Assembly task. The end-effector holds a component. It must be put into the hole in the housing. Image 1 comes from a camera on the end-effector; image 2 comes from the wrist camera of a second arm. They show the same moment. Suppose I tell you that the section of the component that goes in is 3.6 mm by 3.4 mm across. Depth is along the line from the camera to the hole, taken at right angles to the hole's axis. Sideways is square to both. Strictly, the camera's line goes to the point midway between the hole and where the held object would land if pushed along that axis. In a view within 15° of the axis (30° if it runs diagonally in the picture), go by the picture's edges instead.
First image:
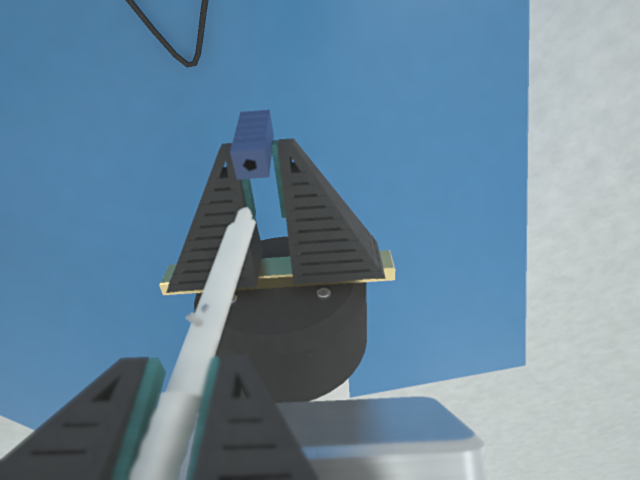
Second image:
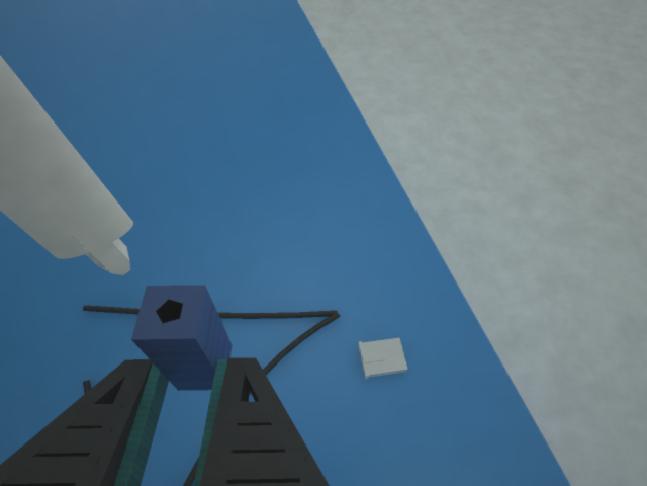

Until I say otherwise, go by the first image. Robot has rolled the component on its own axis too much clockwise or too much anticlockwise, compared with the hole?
anticlockwise
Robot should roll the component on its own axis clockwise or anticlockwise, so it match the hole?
clockwise
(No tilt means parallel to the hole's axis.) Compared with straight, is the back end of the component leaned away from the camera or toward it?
Away from the camera
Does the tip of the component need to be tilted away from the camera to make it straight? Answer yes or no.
yes
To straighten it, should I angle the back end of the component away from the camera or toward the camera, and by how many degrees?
Toward the camera, 3.1 degrees
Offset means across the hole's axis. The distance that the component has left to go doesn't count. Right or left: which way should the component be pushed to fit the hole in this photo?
It should be pushed to the left.
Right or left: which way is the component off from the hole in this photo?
It's off to the right.
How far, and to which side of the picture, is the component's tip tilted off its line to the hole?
6.3° to the right
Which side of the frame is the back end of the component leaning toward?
Left
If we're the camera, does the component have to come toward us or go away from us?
toward us
